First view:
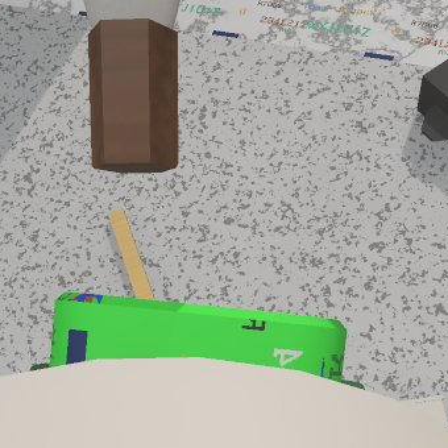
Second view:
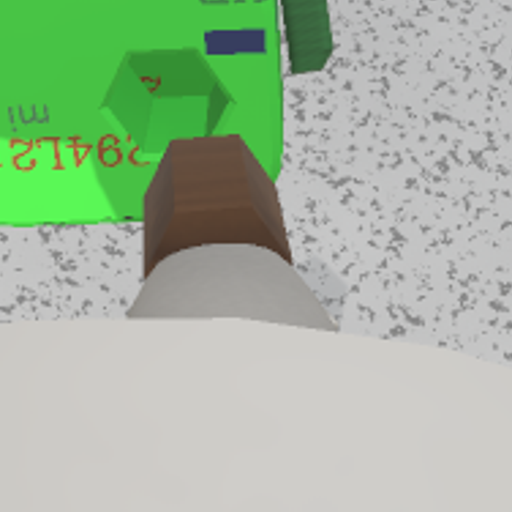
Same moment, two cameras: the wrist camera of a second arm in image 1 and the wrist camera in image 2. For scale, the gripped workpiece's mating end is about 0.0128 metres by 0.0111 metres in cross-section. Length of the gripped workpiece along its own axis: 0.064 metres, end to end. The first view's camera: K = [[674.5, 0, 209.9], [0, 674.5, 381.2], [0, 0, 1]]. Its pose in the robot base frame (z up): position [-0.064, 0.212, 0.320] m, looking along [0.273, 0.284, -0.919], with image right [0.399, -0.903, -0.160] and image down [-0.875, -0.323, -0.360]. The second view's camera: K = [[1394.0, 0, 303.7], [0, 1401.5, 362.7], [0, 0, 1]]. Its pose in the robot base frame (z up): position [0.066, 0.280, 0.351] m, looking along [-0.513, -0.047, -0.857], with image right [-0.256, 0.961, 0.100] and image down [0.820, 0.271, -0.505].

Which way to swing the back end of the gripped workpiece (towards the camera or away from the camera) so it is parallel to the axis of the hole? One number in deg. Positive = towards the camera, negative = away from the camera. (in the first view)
-5
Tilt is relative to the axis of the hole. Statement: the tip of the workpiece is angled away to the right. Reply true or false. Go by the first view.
true
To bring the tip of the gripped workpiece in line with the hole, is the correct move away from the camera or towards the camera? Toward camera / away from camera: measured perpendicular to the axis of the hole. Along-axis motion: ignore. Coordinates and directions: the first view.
Towards
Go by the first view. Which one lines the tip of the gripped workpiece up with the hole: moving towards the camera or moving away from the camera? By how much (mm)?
Towards, 1.0 mm
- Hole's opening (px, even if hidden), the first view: (158, 304)
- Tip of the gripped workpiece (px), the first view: (134, 168)
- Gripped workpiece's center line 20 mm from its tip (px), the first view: (132, 20)
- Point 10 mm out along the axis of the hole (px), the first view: (165, 235)
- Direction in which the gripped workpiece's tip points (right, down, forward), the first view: [0.00, 0.98, 0.17]
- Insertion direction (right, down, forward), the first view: [-0.10, 0.99, 0.08]
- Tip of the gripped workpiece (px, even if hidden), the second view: (209, 189)
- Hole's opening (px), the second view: (167, 106)
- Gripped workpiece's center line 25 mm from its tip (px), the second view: (222, 305)
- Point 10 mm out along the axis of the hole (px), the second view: (160, 148)
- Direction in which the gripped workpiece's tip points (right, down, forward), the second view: [-0.10, -0.48, 0.87]
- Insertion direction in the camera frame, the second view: [-0.01, -0.57, 0.82]
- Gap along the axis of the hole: 19.3 mm
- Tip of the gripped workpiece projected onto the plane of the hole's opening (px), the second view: (217, 104)
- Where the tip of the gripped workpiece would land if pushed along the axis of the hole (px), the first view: (122, 300)
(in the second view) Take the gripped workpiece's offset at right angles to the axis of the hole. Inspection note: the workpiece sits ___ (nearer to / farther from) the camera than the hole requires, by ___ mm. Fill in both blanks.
Nearer to, 1.1 mm
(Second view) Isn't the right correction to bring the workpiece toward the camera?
No
